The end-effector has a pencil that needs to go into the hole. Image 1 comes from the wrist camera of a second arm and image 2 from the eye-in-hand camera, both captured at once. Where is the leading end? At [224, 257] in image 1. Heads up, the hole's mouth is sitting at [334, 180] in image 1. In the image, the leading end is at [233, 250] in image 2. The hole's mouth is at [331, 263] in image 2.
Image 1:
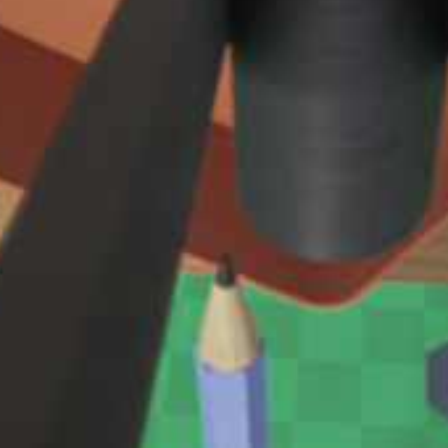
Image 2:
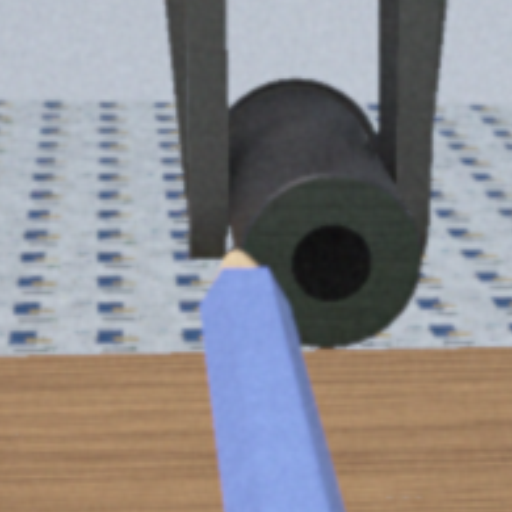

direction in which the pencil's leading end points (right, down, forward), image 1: [0.03, -0.76, -0.64]

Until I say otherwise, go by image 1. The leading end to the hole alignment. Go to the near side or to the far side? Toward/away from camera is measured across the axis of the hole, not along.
far side

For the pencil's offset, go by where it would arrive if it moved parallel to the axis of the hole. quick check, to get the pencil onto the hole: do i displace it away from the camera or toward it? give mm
away from the camera, 3.6 mm
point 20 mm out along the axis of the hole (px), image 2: [353, 322]
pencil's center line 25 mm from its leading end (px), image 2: [249, 328]
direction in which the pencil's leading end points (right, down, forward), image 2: [-0.16, -0.39, 0.91]
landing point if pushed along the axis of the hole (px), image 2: [228, 226]
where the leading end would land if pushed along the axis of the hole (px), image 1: [221, 208]
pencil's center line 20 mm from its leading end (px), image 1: [230, 350]
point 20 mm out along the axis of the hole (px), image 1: [329, 283]
